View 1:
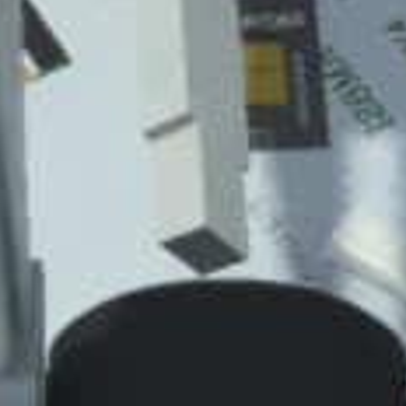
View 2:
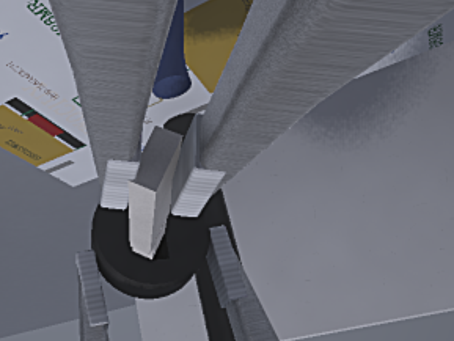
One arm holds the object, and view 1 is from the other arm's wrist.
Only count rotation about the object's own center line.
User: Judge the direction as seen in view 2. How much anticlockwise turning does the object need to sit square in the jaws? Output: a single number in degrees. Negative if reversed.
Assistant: 20
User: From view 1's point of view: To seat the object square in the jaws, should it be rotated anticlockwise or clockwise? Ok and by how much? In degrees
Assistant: Clockwise, 20 deg
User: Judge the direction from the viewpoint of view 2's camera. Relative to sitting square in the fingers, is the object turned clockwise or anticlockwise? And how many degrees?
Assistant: Clockwise, 20 deg
